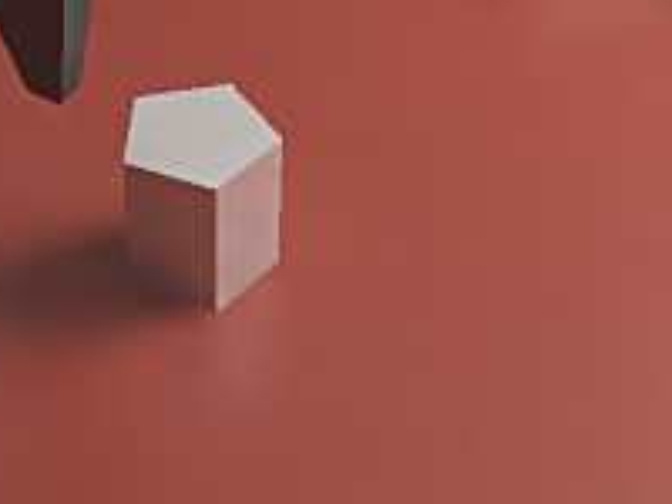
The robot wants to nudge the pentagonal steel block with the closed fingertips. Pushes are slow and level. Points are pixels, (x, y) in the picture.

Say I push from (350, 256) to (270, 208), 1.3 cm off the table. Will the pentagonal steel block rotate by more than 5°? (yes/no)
yes
